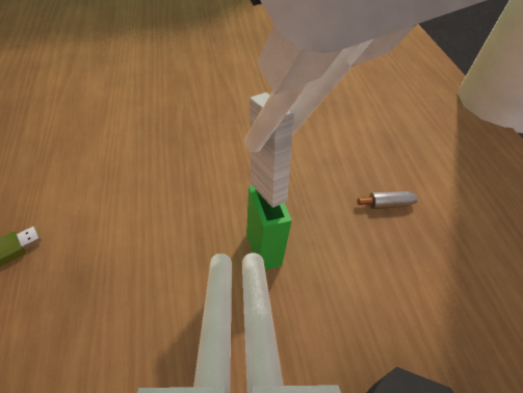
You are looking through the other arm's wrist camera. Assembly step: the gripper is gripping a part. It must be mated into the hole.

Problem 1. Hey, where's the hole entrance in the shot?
(269, 202)
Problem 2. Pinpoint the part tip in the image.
(268, 192)
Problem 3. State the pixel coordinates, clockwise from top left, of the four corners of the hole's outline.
(255, 189), (271, 185), (284, 217), (267, 221)
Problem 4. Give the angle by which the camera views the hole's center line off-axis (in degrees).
36.6
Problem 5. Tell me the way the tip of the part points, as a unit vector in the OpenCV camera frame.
[0.04, 0.75, 0.67]
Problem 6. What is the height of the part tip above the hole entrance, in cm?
0.6
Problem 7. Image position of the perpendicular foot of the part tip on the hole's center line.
(270, 196)
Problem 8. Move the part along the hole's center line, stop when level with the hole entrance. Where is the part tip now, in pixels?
(267, 199)
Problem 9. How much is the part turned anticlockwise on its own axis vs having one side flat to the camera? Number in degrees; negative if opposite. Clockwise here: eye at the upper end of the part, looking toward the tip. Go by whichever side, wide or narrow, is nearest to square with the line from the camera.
34.0
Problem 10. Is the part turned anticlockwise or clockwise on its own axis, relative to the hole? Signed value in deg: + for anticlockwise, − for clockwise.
14.8
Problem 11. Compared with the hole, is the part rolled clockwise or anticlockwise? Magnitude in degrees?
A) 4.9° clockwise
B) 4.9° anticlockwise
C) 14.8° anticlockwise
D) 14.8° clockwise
C
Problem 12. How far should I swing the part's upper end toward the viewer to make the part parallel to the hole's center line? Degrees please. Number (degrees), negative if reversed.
8.9
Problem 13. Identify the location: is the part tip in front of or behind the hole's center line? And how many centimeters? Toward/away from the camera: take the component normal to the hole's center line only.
0.2 cm behind
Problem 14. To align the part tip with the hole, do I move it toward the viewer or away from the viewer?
Toward
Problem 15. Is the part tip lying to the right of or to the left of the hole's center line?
Left
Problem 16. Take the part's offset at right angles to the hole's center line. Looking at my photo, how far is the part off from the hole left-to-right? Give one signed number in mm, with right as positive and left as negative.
-1 mm
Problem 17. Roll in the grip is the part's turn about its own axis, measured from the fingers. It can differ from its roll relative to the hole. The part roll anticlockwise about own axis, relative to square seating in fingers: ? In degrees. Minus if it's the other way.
0.2
